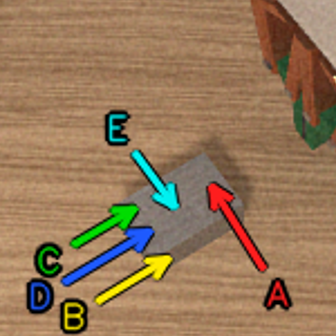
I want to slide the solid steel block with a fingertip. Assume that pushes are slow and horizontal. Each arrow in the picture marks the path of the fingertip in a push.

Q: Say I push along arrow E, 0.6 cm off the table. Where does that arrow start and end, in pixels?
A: From (135, 153) to (174, 205)

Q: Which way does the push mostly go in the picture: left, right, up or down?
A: down

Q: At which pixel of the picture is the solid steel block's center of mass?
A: (180, 213)

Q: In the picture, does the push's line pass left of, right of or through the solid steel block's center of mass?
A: Through it

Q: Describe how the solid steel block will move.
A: It slides along with almost no turn.
